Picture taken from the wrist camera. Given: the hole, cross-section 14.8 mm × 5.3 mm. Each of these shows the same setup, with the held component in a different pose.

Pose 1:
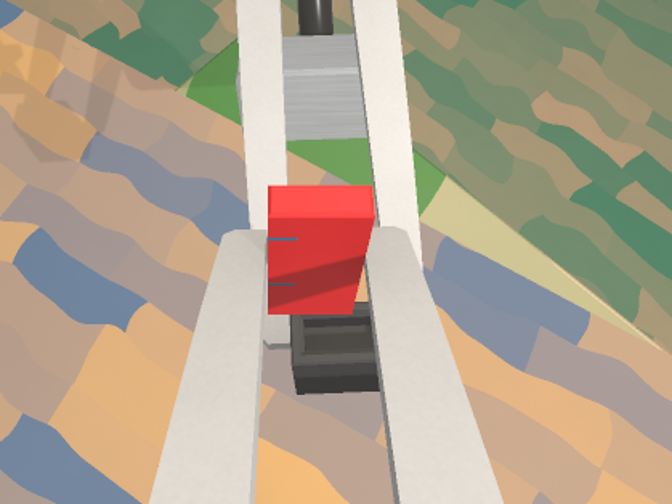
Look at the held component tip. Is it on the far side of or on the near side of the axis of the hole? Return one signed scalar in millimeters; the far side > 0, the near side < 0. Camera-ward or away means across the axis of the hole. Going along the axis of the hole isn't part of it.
1.5
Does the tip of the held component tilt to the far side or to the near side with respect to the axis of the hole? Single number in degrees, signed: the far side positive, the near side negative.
-1.6
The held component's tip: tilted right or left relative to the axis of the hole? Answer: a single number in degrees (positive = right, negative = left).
-4.1

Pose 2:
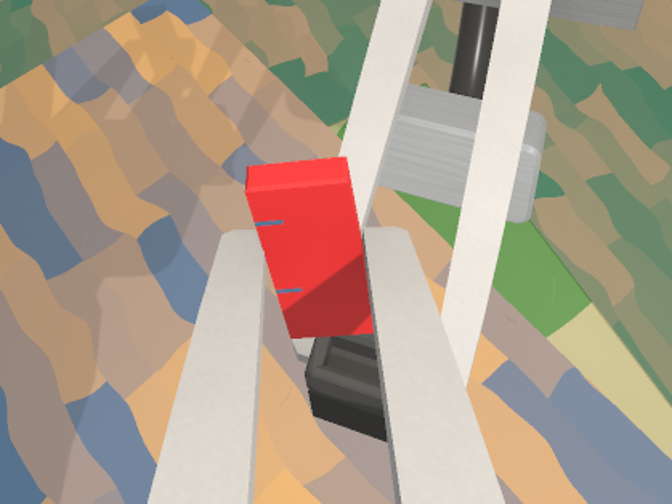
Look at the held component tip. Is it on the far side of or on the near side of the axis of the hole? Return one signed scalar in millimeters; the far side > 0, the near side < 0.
1.9
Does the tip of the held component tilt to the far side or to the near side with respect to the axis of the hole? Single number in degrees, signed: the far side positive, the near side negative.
-7.6
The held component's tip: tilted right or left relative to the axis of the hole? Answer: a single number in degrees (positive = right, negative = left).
4.3

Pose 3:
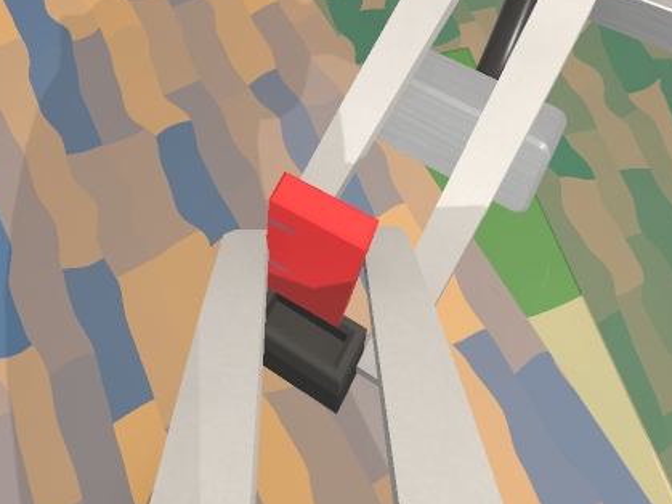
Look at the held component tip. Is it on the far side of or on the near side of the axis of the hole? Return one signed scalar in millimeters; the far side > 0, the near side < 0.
2.2
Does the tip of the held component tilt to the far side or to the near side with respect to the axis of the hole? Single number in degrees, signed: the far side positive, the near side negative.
2.9
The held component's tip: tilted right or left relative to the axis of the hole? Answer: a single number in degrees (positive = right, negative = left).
-3.9

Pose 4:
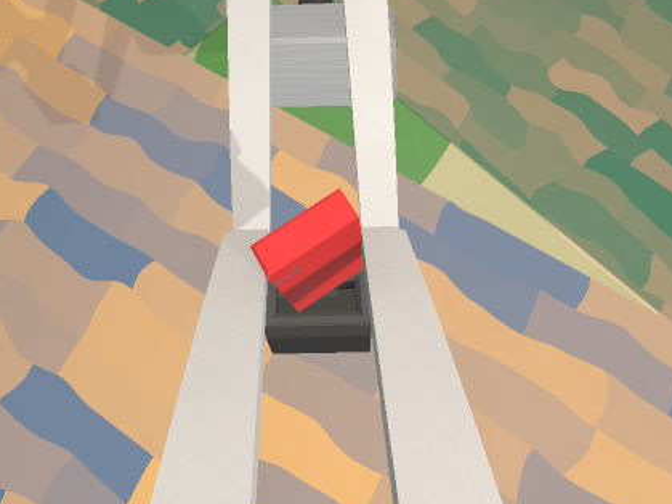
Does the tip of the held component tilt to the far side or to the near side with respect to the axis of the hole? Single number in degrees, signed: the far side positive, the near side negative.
7.5
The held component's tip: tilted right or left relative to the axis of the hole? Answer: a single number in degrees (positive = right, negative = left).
3.8

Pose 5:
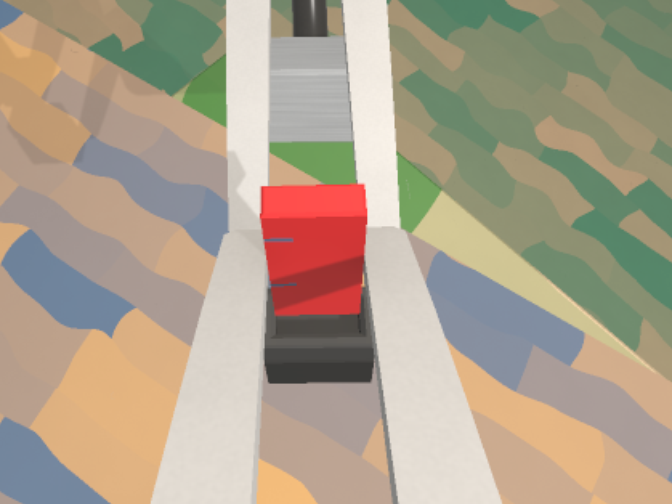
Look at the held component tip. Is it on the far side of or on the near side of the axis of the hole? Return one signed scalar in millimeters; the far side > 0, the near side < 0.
0.0
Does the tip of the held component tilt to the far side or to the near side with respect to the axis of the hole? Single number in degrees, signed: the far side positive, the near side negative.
0.0
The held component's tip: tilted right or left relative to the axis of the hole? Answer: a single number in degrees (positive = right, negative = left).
0.0

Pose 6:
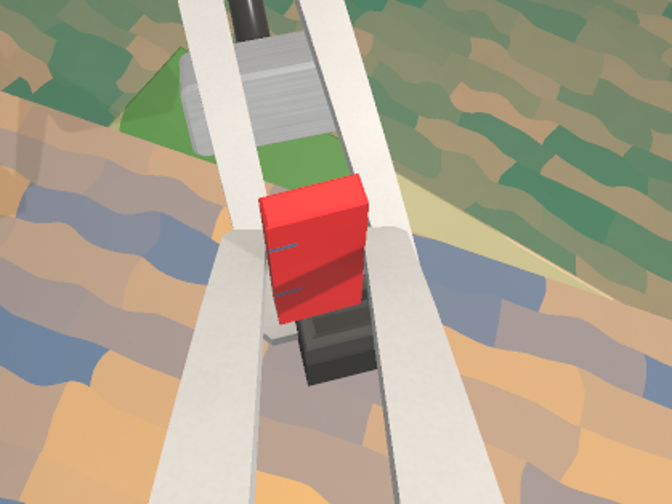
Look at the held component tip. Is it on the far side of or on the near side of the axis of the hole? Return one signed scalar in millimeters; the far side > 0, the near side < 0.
-1.4
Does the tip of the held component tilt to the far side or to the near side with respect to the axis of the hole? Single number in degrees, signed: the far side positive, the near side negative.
0.0
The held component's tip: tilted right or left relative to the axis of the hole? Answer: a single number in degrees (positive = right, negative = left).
0.0

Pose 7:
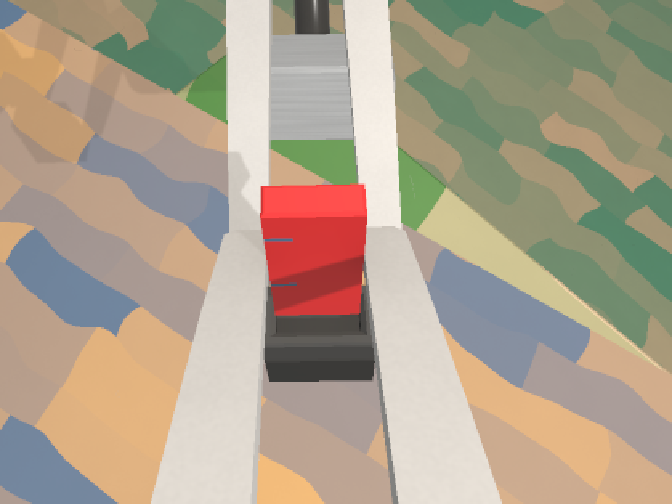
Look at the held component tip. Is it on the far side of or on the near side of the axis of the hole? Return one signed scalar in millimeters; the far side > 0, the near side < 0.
0.0
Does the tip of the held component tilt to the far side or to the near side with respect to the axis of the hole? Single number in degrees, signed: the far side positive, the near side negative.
-0.1
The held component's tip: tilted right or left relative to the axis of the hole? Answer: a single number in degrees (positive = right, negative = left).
-0.5

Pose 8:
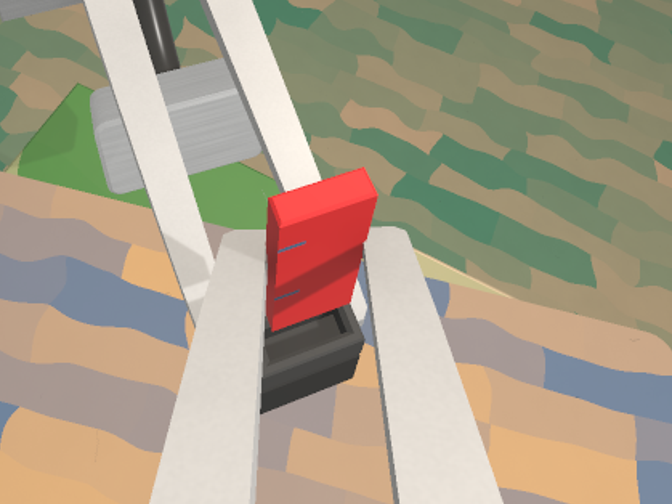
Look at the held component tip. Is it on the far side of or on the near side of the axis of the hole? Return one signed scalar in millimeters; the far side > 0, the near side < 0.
-0.1
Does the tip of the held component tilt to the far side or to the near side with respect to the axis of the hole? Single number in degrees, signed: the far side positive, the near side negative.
0.0
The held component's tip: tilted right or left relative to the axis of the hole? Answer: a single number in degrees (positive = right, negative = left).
0.1
